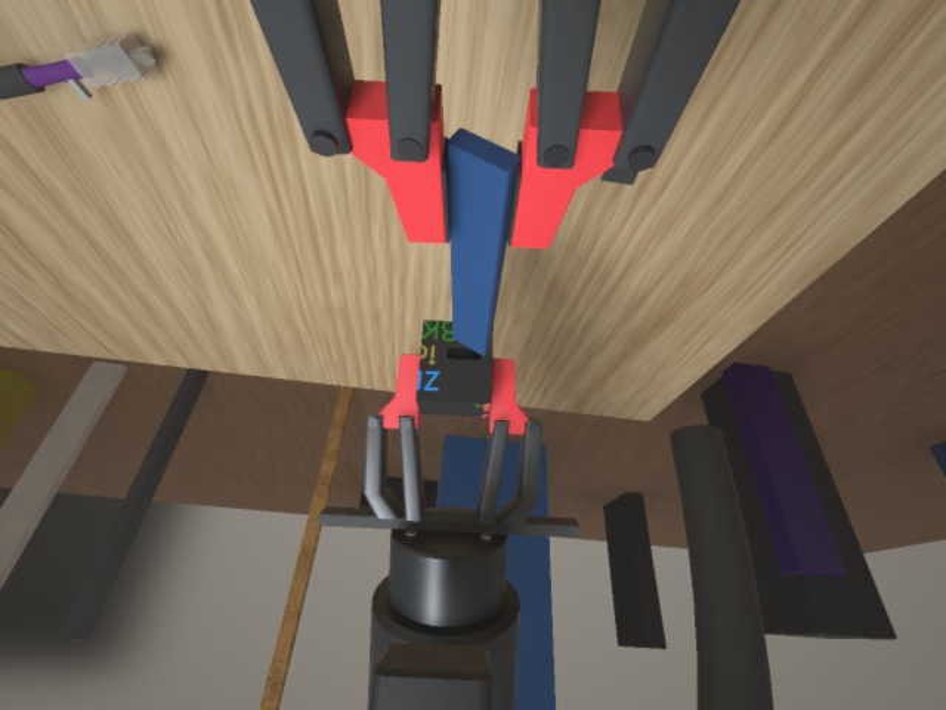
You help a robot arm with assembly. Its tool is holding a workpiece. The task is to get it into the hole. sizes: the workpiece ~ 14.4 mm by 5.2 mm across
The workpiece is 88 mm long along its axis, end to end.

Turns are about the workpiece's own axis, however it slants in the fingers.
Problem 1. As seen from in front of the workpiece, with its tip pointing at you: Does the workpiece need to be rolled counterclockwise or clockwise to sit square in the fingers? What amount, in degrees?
30° clockwise

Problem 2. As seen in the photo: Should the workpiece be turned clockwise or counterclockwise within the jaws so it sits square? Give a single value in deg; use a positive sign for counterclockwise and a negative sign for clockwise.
30

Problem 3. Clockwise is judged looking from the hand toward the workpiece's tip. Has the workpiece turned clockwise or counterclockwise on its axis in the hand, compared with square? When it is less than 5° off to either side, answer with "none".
Clockwise

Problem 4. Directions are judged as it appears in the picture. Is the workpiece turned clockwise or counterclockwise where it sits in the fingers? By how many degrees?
30° clockwise
